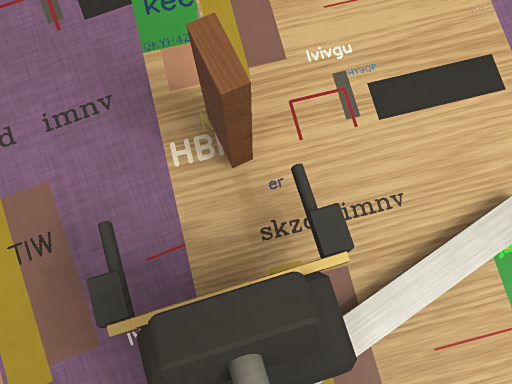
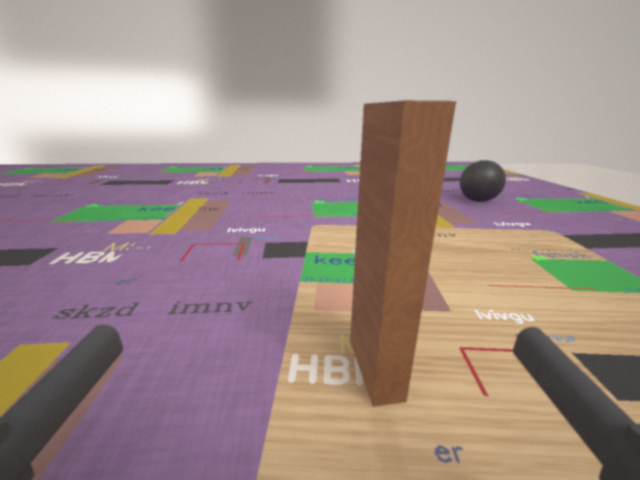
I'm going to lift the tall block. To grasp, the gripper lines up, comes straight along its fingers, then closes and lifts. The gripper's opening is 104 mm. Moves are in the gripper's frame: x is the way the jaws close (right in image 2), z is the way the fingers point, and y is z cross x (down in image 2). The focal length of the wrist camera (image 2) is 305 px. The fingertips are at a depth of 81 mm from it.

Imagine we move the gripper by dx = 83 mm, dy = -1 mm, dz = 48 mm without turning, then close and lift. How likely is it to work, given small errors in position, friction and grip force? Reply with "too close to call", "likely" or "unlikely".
unlikely
